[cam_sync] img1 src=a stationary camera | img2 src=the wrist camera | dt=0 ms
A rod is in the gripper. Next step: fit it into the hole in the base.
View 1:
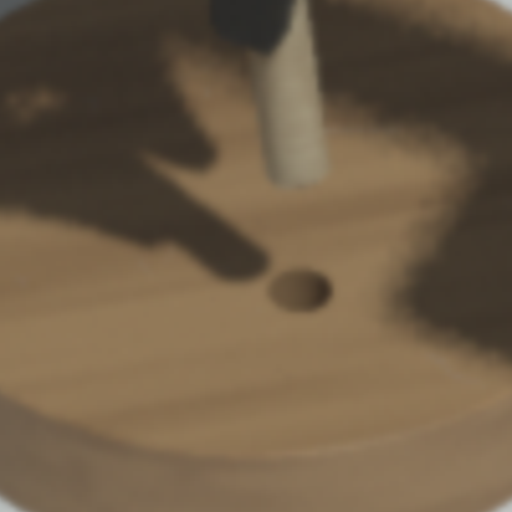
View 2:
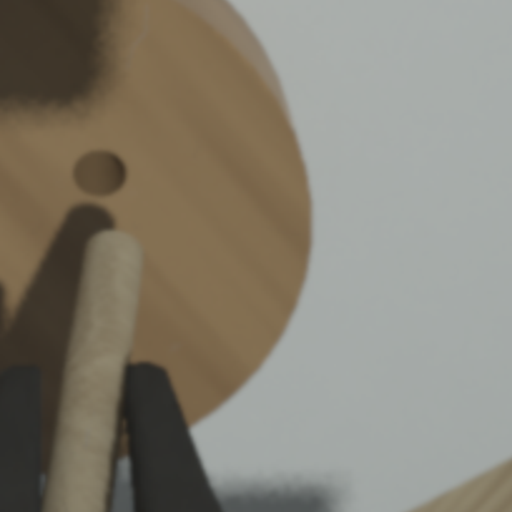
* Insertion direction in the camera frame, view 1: [0.05, 0.73, 0.68]
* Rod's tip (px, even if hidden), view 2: (115, 247)
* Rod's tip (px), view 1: (298, 177)
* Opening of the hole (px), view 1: (300, 290)
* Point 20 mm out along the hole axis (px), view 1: (299, 131)
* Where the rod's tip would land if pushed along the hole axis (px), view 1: (298, 303)
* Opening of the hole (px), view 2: (99, 173)
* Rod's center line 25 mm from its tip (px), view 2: (85, 449)
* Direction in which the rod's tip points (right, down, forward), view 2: [0.13, -0.61, 0.78]
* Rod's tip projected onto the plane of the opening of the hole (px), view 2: (114, 169)
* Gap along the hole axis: 16.0 mm
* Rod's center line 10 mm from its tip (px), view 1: (284, 84)

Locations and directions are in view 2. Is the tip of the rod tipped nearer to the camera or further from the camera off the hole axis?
Nearer

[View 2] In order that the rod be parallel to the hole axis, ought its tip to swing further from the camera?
Yes
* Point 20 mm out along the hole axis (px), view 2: (98, 274)
